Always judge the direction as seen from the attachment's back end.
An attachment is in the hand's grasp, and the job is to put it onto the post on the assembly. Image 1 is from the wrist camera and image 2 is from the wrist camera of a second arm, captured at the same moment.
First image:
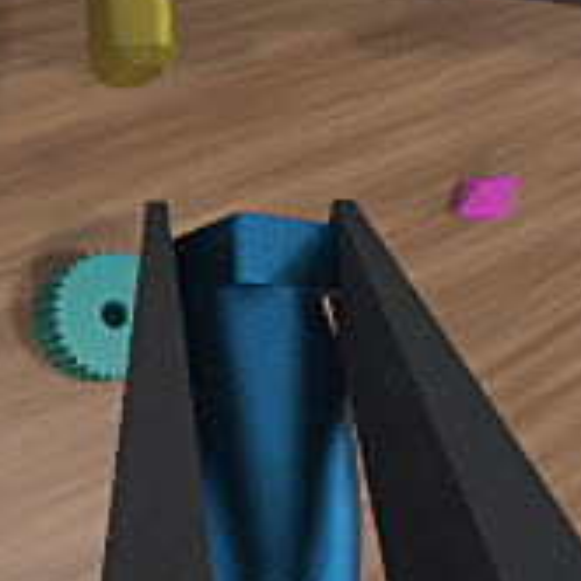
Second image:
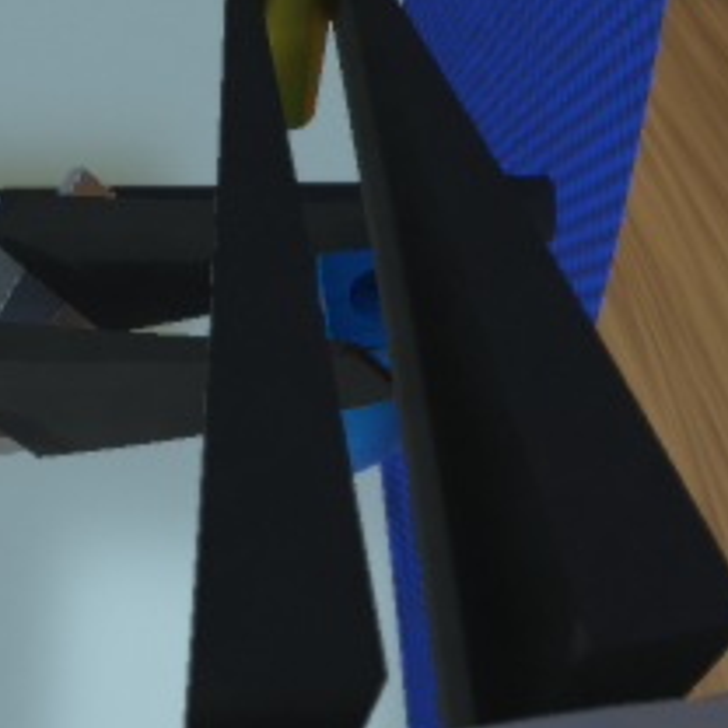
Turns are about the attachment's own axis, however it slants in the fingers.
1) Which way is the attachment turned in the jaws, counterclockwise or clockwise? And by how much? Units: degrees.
27 deg clockwise
